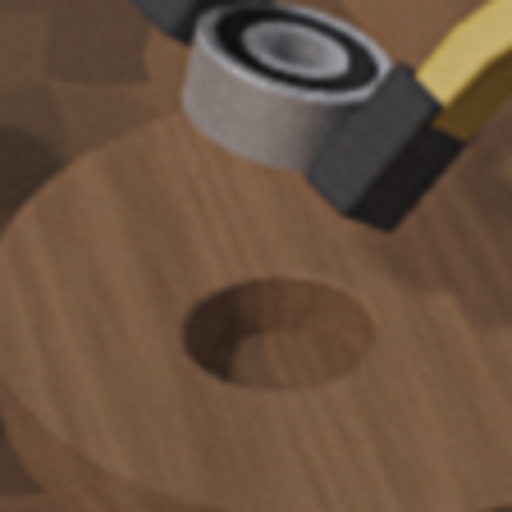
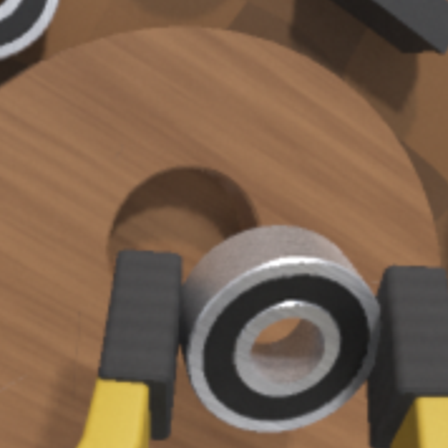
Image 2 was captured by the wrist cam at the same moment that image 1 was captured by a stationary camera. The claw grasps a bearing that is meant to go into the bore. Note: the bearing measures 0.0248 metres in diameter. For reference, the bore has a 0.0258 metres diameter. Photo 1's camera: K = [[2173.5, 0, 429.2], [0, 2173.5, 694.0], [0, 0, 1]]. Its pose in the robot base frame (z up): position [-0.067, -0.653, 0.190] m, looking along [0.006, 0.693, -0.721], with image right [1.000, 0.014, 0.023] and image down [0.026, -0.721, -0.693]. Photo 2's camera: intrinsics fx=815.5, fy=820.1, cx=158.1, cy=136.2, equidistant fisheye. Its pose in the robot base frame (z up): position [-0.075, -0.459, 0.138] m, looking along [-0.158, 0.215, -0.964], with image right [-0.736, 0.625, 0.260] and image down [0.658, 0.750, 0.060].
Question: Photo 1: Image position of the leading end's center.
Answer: [278, 120]
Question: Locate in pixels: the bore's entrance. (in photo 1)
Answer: [280, 329]
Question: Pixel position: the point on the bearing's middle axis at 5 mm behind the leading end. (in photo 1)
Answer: [288, 84]
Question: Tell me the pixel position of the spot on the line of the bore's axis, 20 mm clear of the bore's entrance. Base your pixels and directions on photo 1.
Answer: [275, 202]
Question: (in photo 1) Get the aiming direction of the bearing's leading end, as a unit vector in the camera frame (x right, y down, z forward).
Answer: [-0.27, 0.72, 0.63]
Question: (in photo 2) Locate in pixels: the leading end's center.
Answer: [268, 312]
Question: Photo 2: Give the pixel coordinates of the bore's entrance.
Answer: [186, 247]
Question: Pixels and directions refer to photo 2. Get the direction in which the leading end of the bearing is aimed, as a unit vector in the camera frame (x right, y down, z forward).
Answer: [-0.12, -0.29, 0.95]
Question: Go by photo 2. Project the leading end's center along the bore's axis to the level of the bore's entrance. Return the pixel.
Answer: [199, 265]
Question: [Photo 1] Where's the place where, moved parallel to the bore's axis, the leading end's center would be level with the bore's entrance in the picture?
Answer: [284, 312]
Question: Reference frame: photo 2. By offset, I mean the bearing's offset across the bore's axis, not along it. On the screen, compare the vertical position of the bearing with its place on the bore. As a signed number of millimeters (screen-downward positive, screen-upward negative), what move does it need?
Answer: -3.2 mm
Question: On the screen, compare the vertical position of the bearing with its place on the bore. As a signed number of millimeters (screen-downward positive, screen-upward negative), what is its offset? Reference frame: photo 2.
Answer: +3.2 mm
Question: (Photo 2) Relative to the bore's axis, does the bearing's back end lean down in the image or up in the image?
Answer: down
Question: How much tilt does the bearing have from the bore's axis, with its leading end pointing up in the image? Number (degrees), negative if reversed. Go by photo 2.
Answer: 13.2
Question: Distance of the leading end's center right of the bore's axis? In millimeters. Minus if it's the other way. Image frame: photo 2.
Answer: 2.1
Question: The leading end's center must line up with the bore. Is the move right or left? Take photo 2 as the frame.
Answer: left
